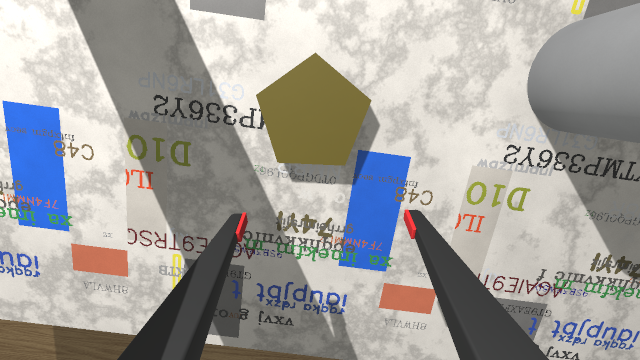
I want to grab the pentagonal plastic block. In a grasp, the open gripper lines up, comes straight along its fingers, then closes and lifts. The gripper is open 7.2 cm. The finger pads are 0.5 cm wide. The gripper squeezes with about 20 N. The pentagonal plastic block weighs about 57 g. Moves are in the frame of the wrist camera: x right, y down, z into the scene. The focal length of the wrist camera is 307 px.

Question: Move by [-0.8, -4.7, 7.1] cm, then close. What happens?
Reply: It's held firmly, and lifts cleanly.

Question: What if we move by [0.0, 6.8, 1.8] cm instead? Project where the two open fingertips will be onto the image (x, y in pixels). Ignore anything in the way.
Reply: [255, 342] and [394, 340]

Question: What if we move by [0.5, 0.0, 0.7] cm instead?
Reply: [260, 214] and [409, 211]

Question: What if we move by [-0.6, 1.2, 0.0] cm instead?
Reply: [234, 243] and [391, 240]

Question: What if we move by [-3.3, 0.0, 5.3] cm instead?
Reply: [215, 206] and [329, 204]

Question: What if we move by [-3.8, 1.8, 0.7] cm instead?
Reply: [171, 251] and [320, 249]

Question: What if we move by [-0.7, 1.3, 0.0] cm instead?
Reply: [232, 246] and [388, 243]

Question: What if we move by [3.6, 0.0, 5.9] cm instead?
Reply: [323, 206] and [434, 203]

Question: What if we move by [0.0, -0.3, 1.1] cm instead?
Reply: [252, 208] and [398, 205]
